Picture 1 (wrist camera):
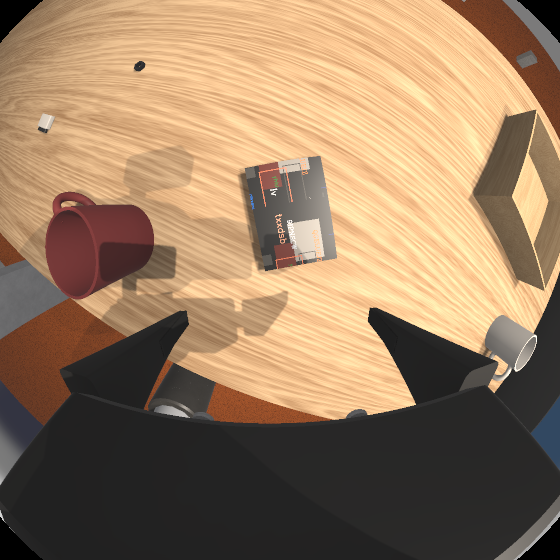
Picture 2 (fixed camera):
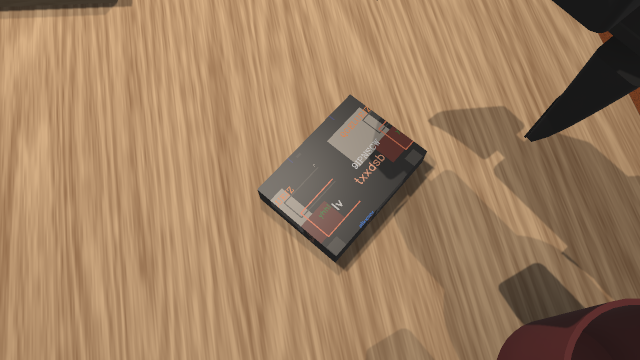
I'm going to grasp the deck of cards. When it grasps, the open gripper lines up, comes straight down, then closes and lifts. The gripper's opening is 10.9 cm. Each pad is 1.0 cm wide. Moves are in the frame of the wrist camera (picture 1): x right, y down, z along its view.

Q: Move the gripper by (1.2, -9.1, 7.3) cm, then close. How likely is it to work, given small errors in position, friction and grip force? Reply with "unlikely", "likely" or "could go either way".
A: likely

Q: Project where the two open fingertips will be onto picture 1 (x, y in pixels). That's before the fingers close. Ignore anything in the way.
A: (233, 205) and (348, 205)

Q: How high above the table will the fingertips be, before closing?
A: 1.2 cm

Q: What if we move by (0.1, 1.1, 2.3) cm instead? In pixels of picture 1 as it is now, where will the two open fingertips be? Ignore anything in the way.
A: (201, 327) and (356, 325)

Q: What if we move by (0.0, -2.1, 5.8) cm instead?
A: (214, 281) and (343, 279)

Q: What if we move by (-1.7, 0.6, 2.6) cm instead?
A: (181, 319) and (332, 318)

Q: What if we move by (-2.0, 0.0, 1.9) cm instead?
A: (173, 312) and (330, 311)
